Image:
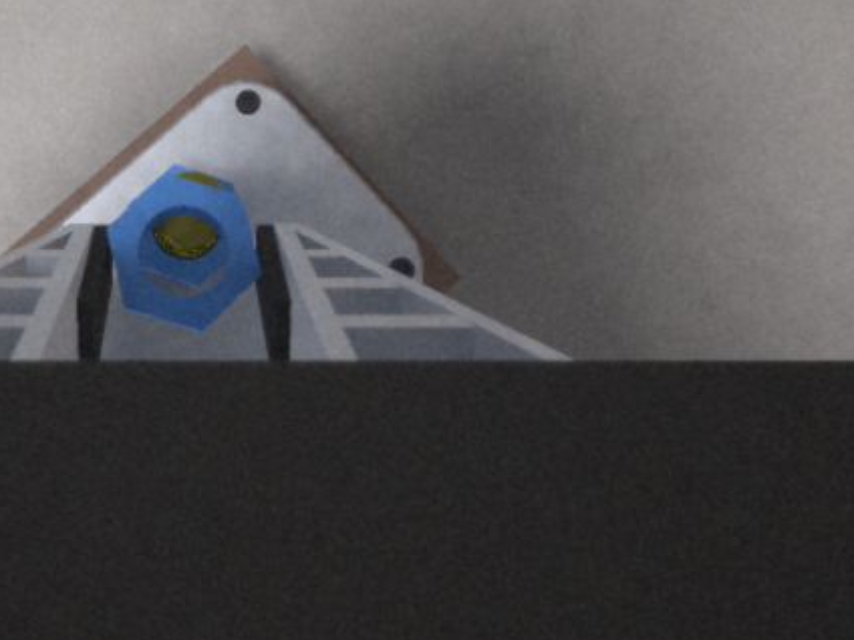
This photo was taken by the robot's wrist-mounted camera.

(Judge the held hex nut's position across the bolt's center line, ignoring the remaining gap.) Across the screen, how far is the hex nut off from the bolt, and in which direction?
1 mm to the left
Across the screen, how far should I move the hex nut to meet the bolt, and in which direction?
1 mm to the right
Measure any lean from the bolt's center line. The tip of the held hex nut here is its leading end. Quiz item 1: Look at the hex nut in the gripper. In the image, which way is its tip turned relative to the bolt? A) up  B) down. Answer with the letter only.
B
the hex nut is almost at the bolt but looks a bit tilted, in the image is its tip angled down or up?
its tip is angled down.
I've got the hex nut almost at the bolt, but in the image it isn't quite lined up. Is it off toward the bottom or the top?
bottom
